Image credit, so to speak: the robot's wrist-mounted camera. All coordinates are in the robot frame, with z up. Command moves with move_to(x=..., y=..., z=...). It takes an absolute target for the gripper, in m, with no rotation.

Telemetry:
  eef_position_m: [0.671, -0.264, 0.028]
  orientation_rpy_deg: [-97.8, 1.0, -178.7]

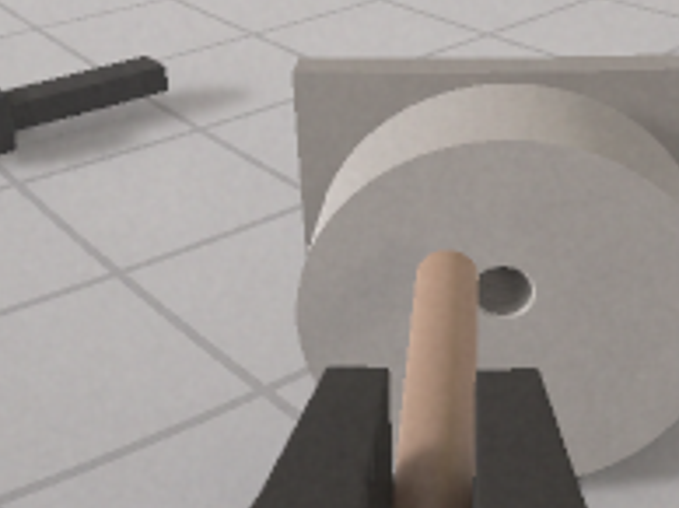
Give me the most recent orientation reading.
[-97.8, 1.0, -178.7]
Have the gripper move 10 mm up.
move_to(x=0.671, y=-0.264, z=0.038)
